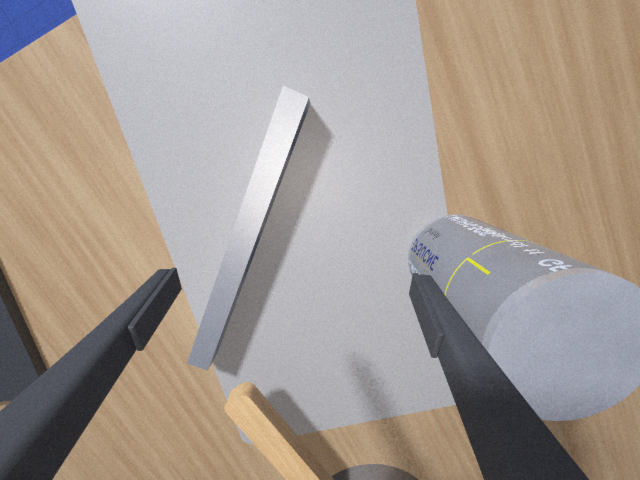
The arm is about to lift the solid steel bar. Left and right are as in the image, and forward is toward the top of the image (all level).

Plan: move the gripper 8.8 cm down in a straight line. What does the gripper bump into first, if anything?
Nothing
